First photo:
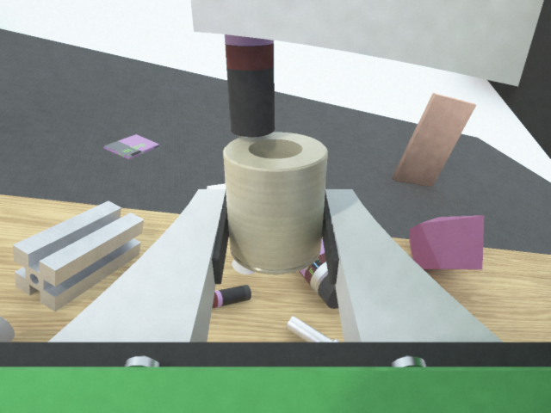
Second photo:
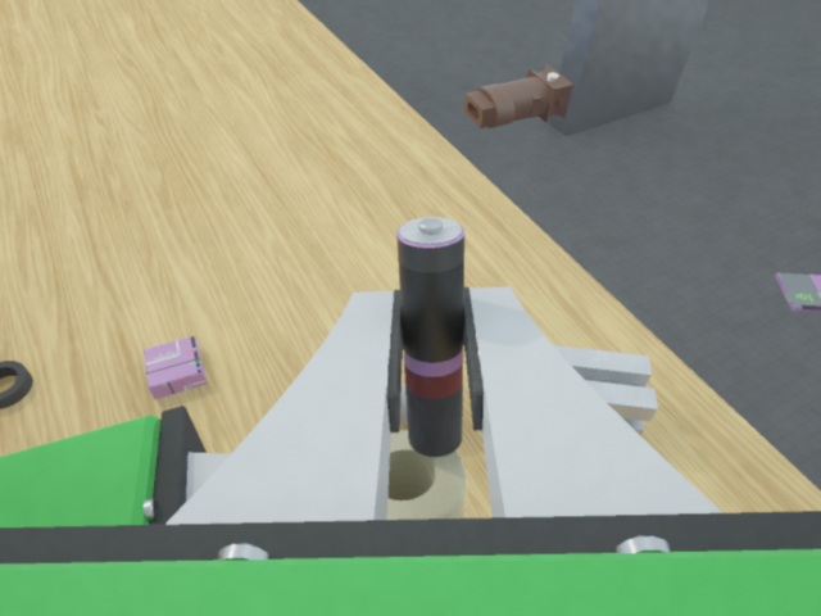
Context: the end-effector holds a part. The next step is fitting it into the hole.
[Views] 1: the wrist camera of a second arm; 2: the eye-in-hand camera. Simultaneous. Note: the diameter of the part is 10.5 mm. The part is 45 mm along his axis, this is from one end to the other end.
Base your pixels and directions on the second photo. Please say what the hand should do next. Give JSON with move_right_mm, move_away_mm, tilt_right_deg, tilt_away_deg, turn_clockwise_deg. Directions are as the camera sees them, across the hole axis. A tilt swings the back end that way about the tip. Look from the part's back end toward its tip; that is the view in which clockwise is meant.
{"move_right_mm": -6.4, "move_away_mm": -7.2, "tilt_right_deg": -1, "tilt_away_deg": -1, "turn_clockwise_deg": 0}
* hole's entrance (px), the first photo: (275, 148)
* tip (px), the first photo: (252, 131)
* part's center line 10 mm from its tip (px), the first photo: (251, 88)
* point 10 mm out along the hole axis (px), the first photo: (275, 103)
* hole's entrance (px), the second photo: (403, 474)
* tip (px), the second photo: (435, 438)
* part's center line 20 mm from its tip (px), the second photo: (433, 355)
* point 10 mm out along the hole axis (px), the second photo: (400, 435)
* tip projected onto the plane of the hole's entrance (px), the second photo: (435, 443)
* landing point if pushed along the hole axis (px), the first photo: (252, 136)
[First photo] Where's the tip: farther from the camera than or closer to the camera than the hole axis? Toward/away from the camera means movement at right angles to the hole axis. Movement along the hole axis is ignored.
farther
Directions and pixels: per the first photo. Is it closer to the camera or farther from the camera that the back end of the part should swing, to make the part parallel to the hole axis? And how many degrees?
1° closer
